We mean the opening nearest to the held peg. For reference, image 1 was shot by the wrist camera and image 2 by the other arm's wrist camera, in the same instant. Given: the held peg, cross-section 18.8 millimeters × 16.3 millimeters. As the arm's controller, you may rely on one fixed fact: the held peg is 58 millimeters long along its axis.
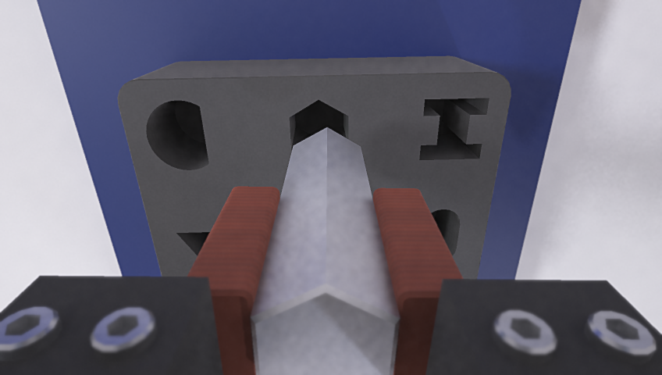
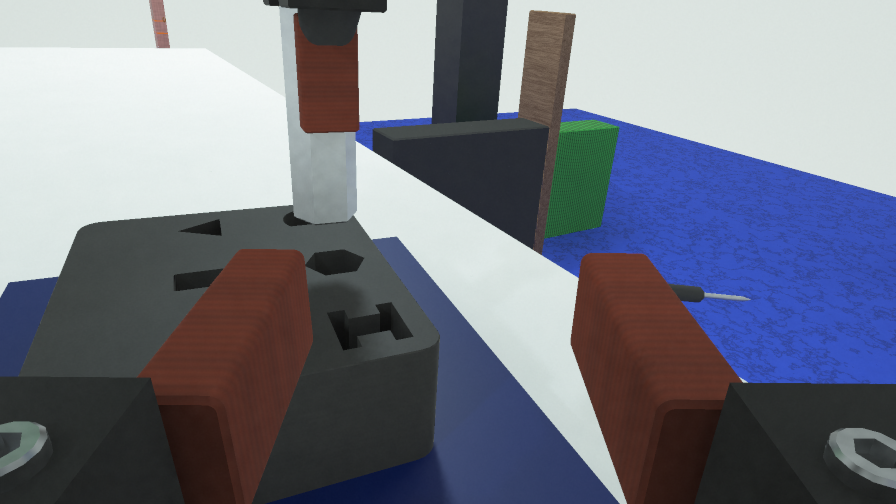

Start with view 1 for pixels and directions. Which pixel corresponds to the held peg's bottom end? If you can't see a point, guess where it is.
(326, 163)

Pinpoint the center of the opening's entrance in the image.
(319, 133)

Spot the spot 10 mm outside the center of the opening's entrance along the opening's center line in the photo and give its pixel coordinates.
(319, 144)

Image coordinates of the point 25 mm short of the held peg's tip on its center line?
(326, 212)

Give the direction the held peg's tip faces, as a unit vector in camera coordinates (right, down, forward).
[-0.01, -0.43, 0.90]

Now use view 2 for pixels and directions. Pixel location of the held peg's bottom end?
(326, 215)

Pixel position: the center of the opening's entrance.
(335, 261)

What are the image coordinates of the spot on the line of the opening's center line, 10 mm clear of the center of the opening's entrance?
(334, 232)

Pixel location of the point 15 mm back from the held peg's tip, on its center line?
(324, 166)

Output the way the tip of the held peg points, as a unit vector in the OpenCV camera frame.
[-0.05, 0.91, 0.40]

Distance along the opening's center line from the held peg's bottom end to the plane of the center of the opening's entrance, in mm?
16.8 mm

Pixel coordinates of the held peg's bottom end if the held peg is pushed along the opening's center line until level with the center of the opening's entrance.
(328, 265)

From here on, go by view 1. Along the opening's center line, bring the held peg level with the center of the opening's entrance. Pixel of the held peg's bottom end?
(325, 141)

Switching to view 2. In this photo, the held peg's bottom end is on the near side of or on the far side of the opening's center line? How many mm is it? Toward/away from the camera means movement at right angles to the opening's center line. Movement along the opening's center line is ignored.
2.1 mm to the near side

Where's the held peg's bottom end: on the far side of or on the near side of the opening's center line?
Near side

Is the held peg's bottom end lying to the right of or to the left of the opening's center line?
Left

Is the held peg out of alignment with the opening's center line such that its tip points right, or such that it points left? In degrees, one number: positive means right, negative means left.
0

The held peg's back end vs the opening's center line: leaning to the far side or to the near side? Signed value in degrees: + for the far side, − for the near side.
+1

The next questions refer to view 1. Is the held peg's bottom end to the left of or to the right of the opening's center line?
Right
